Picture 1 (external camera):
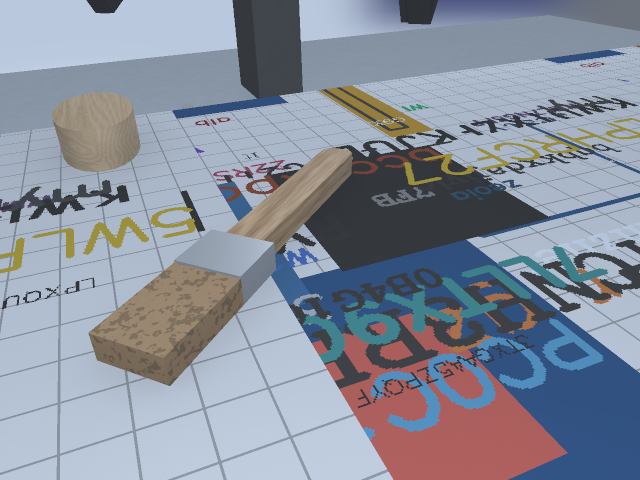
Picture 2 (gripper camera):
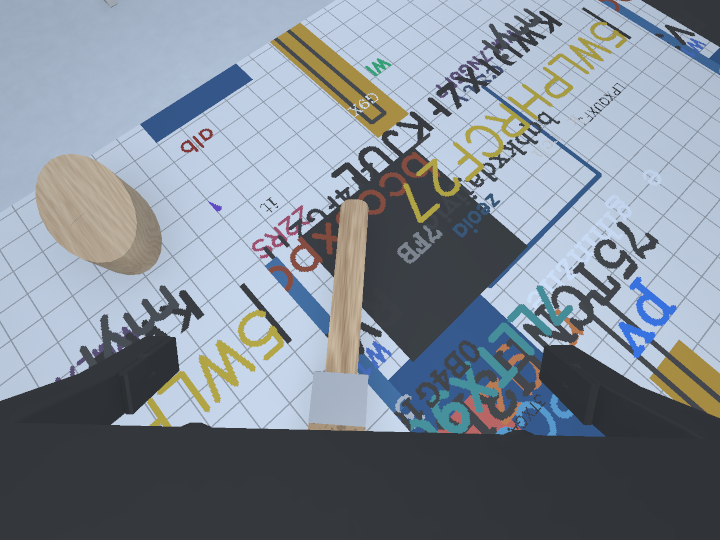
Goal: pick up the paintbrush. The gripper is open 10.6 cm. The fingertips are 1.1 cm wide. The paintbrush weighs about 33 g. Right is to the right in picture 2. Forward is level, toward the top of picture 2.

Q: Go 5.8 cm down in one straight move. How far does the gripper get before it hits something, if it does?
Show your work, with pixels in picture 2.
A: Path of the gripper's tip: (359, 357) to (359, 361)
Height above the table: 10.1 cm to 4.2 cm
Nothing is in the way.
Answer: All the way
